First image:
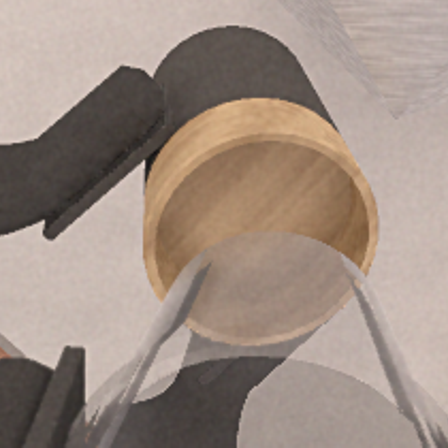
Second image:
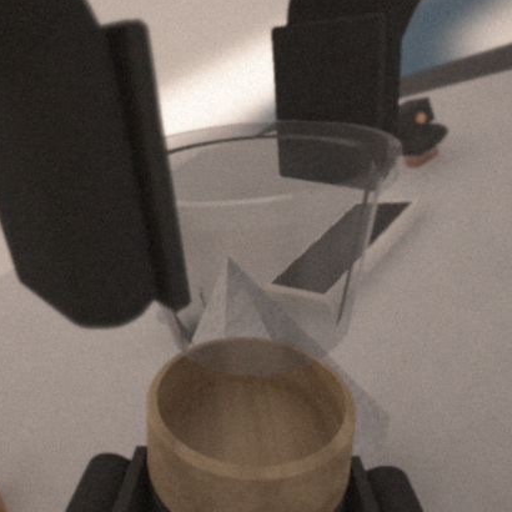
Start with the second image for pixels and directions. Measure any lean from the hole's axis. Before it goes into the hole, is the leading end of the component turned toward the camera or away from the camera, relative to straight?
away

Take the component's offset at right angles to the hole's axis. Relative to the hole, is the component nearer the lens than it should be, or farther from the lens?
Nearer

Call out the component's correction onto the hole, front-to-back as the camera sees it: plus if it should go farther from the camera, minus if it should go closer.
+1.8 mm

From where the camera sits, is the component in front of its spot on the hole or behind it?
in front

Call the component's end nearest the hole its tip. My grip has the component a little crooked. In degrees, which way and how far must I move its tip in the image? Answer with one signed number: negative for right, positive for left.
7°

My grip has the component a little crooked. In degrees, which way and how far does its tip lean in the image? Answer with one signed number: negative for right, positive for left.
-7°
